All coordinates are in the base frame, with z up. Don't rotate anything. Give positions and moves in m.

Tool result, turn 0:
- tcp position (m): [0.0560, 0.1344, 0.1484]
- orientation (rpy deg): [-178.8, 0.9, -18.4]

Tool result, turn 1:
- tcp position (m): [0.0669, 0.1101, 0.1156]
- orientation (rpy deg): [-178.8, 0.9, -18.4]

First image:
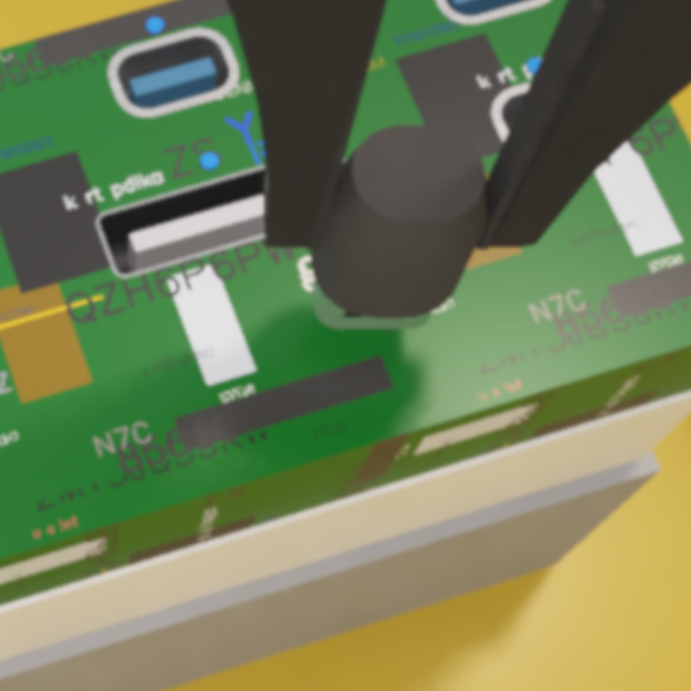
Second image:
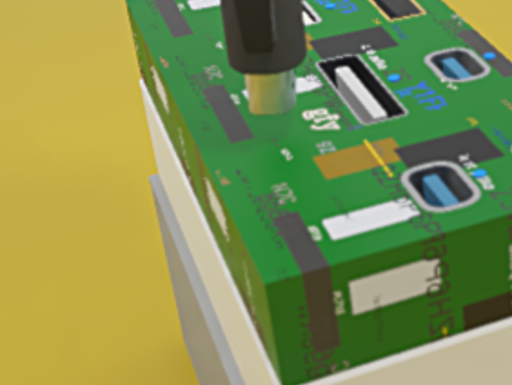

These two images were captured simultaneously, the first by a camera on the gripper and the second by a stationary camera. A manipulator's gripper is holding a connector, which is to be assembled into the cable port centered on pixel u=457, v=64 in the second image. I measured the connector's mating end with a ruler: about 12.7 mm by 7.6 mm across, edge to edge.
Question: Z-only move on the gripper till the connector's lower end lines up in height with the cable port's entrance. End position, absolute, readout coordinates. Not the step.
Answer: [0.0669, 0.1101, 0.1094]
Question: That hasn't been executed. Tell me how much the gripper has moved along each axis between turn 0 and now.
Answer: [0.0109, -0.0243, -0.0328]
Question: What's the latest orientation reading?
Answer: [-178.8, 0.9, -18.4]
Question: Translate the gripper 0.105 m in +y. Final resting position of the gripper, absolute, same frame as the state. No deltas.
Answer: [0.0669, 0.2151, 0.1156]
